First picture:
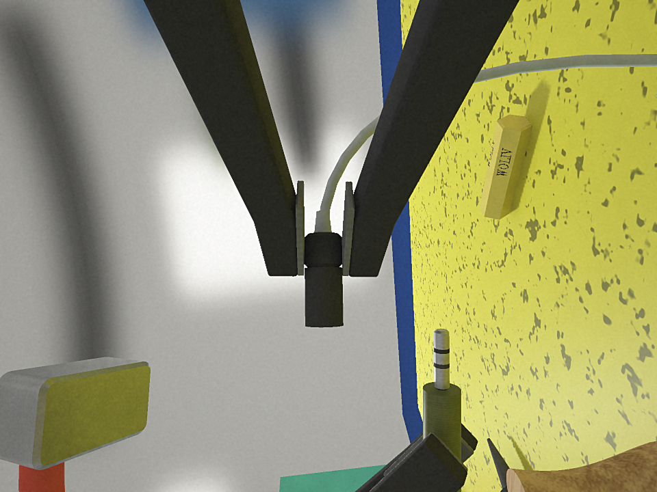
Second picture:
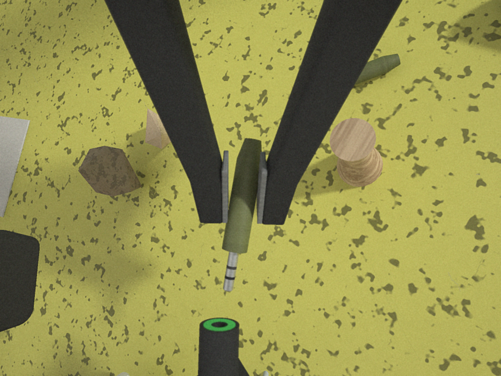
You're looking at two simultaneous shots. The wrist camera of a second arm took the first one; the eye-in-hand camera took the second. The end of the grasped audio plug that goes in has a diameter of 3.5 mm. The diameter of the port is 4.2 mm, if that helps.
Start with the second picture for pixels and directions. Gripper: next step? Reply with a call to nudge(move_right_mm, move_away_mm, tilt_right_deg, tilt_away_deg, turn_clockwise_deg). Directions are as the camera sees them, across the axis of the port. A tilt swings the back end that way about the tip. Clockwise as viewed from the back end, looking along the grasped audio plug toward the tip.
nudge(-2.0, -29.6, -8, 4, 0)
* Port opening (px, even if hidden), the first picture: (324, 325)
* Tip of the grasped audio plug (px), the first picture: (441, 329)
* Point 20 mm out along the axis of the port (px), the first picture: (325, 405)
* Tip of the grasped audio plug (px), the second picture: (227, 290)
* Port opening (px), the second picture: (219, 324)
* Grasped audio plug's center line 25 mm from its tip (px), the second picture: (239, 217)
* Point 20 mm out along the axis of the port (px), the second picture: (221, 243)
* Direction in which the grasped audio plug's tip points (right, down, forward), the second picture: [-0.17, 0.99, 0.02]
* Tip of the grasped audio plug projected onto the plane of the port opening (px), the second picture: (227, 291)
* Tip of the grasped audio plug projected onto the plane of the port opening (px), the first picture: (441, 328)
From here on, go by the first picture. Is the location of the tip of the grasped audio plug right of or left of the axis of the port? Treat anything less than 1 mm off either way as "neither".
Right
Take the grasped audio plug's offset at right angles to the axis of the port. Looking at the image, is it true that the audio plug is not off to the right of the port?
No
